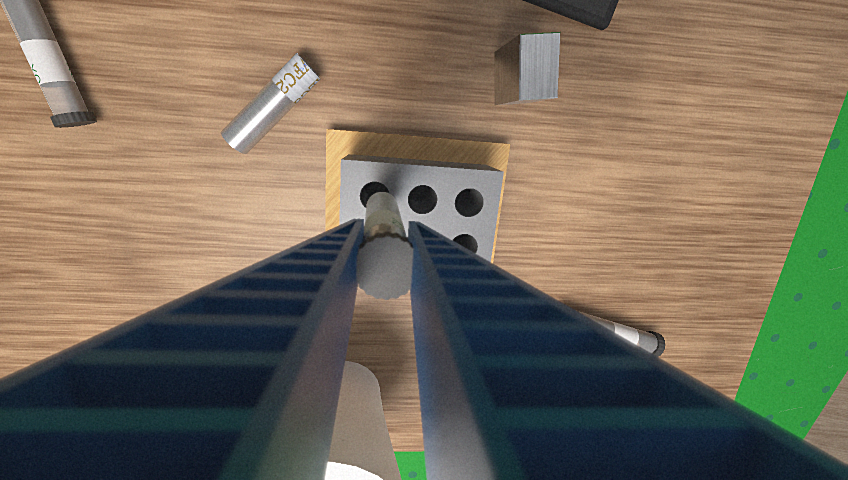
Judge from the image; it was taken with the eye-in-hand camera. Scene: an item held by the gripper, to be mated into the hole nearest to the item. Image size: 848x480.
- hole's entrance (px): [374, 196]
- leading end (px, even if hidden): [382, 206]
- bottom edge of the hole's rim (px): [375, 211]
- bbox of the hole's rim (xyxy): [359, 181, 389, 211]
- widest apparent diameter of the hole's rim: 30 px
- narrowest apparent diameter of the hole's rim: 29 px
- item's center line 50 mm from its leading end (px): [384, 235]
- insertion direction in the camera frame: [-0.07, -0.29, 0.95]
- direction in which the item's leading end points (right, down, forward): [-0.11, -0.29, 0.95]
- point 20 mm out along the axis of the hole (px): [373, 203]
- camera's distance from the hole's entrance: 20.3 cm
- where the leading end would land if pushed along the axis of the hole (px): [382, 201]

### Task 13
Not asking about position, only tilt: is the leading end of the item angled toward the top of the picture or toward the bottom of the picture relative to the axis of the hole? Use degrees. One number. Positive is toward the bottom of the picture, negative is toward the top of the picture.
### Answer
0

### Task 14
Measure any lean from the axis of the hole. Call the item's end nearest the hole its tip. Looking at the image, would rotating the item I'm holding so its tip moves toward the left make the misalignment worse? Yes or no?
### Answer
Yes

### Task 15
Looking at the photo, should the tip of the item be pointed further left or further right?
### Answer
It should be pointed further right.

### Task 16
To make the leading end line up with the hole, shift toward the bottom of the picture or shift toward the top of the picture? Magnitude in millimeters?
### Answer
up, 2.5 mm
